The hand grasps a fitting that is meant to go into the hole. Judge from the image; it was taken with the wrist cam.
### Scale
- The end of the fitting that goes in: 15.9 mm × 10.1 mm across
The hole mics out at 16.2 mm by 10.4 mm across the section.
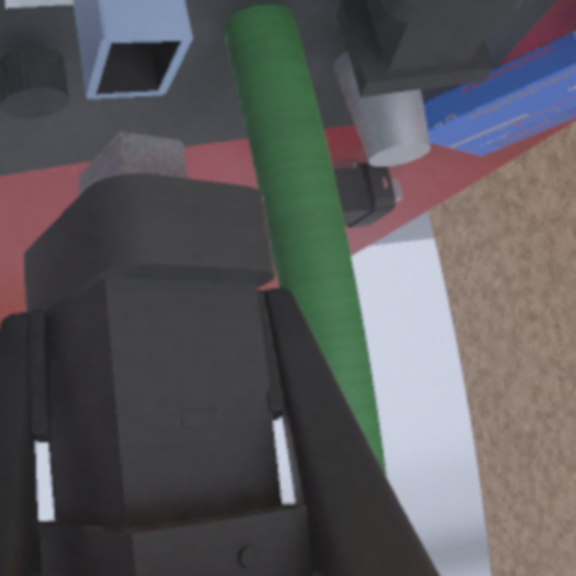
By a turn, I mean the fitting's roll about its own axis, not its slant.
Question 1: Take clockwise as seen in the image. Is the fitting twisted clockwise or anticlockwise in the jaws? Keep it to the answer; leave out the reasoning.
clockwise
